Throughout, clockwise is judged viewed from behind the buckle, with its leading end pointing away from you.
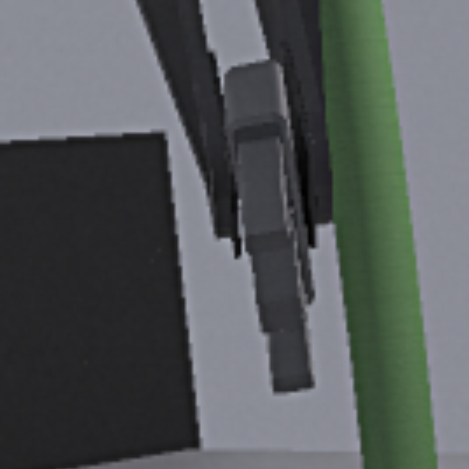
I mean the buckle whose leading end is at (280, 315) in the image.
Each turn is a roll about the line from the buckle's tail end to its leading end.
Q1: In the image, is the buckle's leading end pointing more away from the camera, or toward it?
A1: toward

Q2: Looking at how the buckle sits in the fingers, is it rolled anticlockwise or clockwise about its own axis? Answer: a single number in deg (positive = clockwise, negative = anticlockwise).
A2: +6

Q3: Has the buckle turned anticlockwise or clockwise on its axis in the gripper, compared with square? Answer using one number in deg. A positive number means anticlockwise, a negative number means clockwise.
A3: -6
